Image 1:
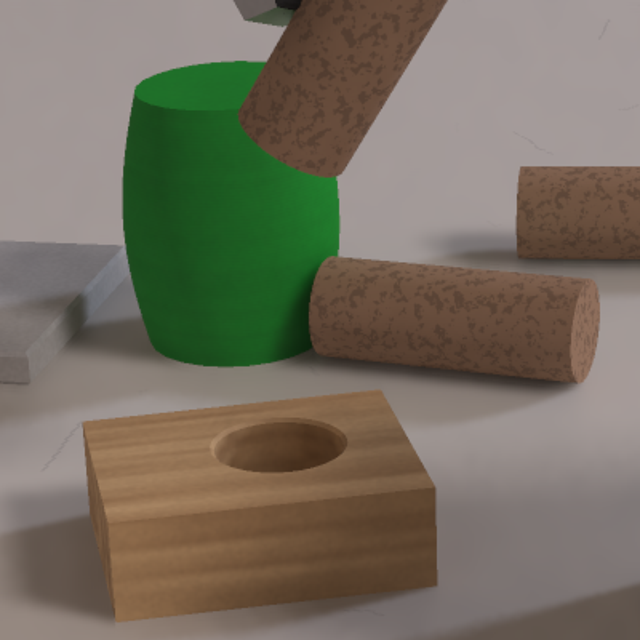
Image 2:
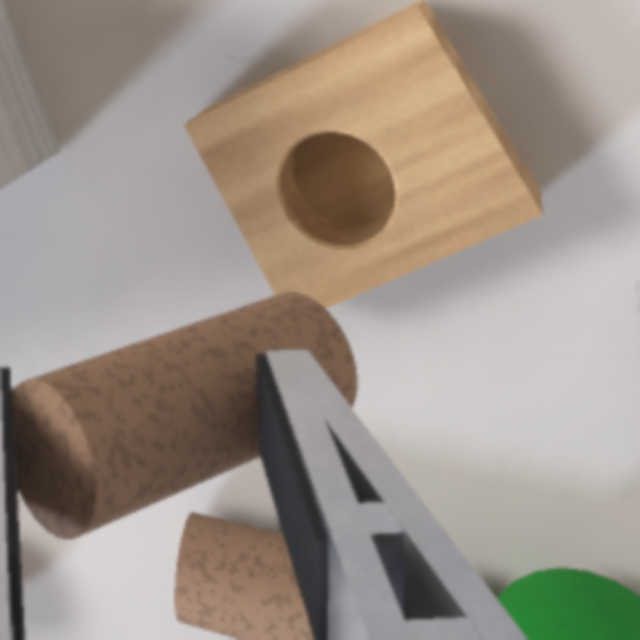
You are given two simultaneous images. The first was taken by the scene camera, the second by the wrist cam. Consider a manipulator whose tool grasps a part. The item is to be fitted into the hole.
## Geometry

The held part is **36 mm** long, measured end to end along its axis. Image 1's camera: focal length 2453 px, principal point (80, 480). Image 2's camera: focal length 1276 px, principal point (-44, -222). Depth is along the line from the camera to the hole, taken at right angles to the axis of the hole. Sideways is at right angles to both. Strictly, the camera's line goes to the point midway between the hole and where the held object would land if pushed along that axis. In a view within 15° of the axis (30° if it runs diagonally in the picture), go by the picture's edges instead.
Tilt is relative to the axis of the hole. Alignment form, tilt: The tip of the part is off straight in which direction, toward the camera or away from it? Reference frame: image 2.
The tip is off straight by 16.9° toward the camera.

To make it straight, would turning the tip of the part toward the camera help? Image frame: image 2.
No

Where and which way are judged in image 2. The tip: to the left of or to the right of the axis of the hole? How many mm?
right, 5.1 mm

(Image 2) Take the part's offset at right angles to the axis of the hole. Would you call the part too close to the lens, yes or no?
No

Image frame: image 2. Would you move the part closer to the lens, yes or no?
Yes

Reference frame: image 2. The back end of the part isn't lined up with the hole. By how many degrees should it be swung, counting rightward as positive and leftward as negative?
+27.4°
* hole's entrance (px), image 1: (278, 444)
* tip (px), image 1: (291, 140)
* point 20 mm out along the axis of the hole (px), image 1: (270, 281)
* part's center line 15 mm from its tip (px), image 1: (356, 30)
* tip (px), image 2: (305, 358)
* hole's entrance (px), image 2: (336, 189)
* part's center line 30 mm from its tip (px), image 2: (98, 438)
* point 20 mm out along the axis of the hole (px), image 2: (315, 227)
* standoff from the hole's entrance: 33.3 mm
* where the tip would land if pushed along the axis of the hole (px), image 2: (343, 269)
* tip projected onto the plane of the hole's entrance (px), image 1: (303, 409)

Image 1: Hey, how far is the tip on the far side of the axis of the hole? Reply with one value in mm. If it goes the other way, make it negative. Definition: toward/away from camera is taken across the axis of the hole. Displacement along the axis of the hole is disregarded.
10.1

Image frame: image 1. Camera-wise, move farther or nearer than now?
Nearer
